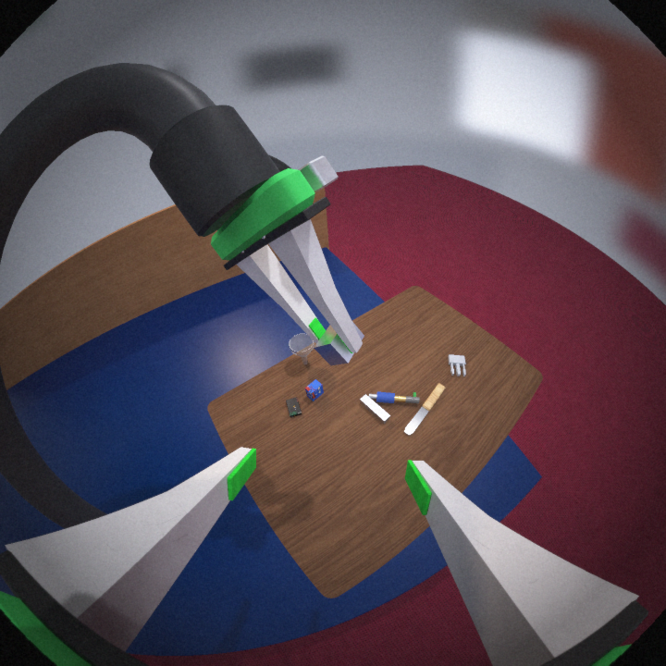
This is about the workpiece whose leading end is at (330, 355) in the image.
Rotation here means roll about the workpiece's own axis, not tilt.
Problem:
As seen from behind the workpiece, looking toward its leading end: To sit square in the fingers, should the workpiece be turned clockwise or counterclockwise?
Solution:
counterclockwise
